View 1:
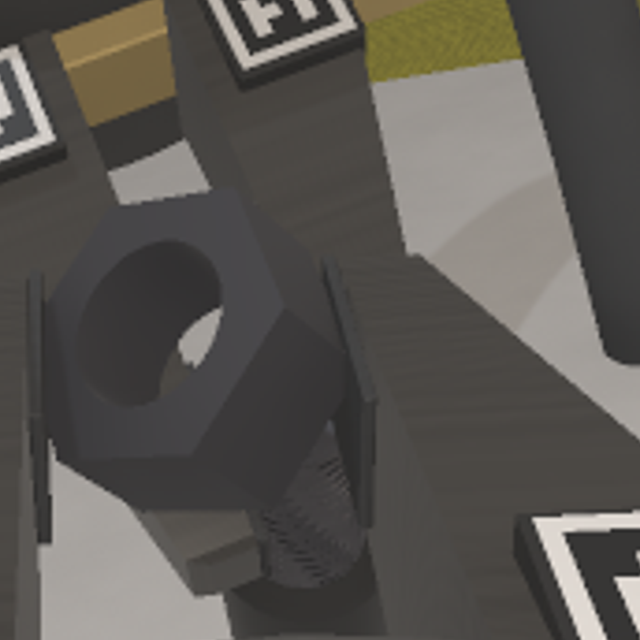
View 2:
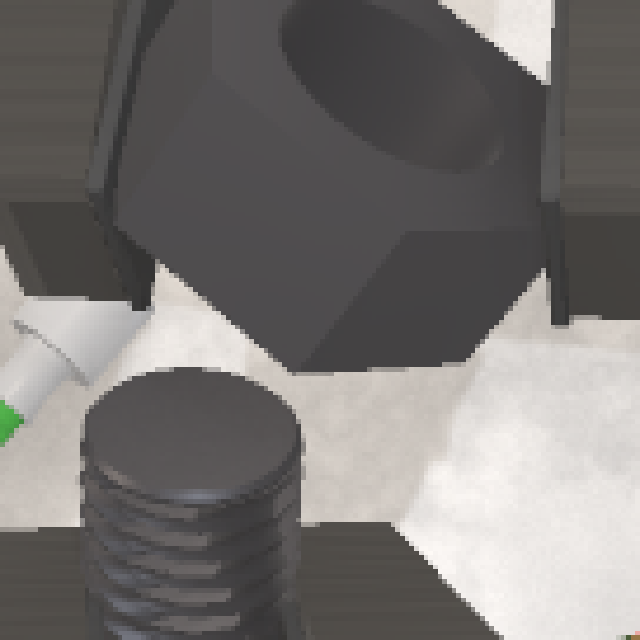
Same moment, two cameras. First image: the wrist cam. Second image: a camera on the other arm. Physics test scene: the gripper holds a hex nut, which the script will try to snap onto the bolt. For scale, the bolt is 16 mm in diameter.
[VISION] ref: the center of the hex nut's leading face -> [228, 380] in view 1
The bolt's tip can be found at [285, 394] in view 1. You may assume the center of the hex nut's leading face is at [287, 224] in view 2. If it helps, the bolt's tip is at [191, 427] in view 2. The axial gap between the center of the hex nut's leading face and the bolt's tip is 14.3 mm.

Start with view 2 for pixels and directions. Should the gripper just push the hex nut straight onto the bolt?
Not yet. Swing the hex nut's tail end 27° to the left and 9° away from the viewer, pivoting on its leading end. Move the hex nut 6.2 mm to the left and 3.8 mm toward the viewer. Then slide it straight on.

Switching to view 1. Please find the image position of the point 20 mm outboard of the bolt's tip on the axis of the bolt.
[274, 299]

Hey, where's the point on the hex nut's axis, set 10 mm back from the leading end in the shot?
[169, 337]

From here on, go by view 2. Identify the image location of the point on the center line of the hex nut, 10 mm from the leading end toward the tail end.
[363, 120]

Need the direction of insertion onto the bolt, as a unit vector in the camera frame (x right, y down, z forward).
[0.03, 0.87, 0.49]

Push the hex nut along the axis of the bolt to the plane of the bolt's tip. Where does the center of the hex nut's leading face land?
[280, 398]

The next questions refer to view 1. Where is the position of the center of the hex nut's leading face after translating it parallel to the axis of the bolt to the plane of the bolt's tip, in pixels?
[239, 444]

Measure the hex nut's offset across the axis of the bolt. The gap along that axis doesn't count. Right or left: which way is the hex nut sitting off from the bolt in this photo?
left

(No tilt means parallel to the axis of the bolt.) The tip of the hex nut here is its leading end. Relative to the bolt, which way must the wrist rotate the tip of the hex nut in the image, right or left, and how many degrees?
Left, 28 degrees

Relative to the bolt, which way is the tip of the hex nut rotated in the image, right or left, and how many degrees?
Right, 28 degrees
